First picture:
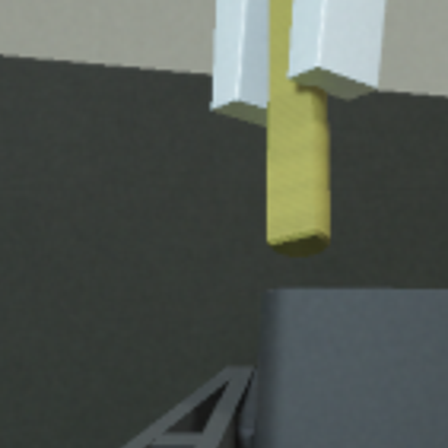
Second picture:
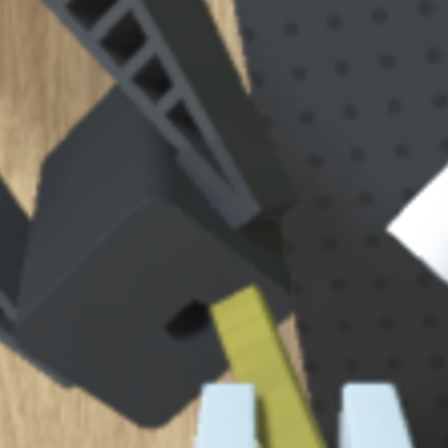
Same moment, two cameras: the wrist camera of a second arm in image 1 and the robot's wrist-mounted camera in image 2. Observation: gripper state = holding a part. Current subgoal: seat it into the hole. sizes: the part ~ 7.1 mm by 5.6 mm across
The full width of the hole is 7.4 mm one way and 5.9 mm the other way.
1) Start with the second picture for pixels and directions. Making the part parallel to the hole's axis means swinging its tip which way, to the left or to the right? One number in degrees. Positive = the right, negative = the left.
10

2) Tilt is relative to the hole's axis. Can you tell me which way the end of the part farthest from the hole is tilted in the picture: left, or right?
Right

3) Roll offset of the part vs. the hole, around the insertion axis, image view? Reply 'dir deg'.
cw 21

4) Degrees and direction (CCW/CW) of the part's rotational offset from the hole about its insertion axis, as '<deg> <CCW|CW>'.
21 CW

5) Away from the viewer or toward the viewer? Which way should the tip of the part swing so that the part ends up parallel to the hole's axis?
Away

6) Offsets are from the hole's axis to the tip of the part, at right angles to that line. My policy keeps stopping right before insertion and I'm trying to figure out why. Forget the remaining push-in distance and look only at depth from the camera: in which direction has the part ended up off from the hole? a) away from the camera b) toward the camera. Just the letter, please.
b
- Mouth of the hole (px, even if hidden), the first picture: [392, 323]
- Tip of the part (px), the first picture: [299, 245]
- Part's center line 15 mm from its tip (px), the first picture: [298, 131]
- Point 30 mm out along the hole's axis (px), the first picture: [395, 74]
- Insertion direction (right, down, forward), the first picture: [0.00, 0.97, -0.26]
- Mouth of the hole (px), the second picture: [189, 321]
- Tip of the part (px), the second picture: [238, 304]
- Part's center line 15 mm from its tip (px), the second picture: [267, 380]
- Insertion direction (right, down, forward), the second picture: [-0.04, -0.50, 0.87]
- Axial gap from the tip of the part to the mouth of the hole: 8.6 mm
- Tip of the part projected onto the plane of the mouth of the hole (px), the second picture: [234, 268]
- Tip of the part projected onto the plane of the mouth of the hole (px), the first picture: [296, 320]
